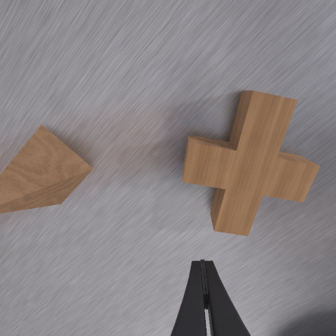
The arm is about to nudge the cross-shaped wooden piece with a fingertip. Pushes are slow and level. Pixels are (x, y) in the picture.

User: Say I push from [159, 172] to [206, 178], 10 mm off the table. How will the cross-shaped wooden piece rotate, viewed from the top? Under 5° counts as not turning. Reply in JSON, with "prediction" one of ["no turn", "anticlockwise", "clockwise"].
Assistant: {"prediction": "anticlockwise"}

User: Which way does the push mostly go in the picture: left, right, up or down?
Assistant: right
